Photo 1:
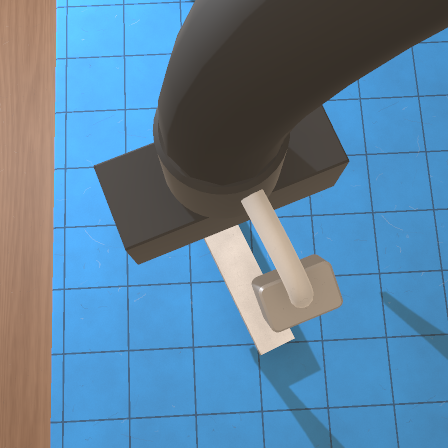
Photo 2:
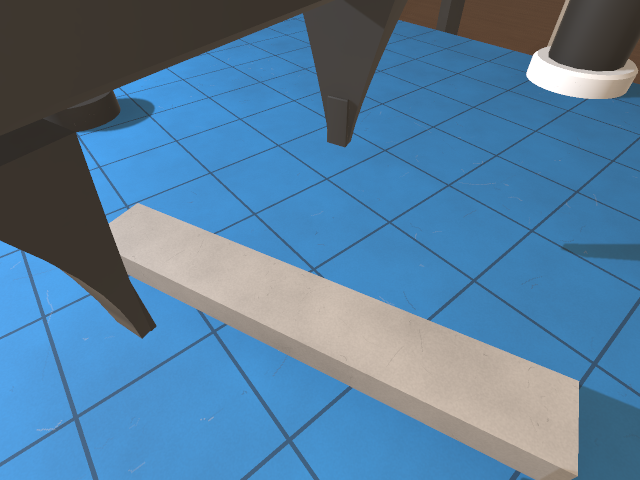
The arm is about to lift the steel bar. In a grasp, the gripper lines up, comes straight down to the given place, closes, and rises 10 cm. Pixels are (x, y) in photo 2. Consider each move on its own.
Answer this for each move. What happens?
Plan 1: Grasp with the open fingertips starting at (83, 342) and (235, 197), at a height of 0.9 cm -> It swings in the fingers, since they grip too far from its center of mass.
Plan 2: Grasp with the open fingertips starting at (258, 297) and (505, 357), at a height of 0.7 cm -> A finger hits the steel bar on the way in.
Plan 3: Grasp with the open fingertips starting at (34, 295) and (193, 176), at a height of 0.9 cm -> It swings in the fingers, since they grip too far from its center of mass.
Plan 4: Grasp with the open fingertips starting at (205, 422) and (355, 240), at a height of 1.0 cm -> It's held firmly, and lifts cleanly.
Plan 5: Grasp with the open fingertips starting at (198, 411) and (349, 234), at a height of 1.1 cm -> It's held firmly, and lifts cleanly.
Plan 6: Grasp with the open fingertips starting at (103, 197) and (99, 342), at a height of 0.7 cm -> It slips out as the fingers close.
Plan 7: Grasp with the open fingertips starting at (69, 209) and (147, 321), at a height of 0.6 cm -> It slips out as the fingers close.
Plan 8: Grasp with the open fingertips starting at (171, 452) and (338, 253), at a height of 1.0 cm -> It's held firmly, and lifts cleanly.
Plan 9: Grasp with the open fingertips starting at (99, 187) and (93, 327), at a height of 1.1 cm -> It slips out as the fingers close.
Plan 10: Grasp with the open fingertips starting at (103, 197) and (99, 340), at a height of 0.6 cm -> It slips out as the fingers close.
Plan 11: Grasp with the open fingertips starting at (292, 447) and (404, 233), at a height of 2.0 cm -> The fingers miss it, and close on air.
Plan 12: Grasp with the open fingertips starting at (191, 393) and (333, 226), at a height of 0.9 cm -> It's held firmly, and lifts cleanly.
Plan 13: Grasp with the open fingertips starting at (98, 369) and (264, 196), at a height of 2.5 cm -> The fingers miss it, and close on air.
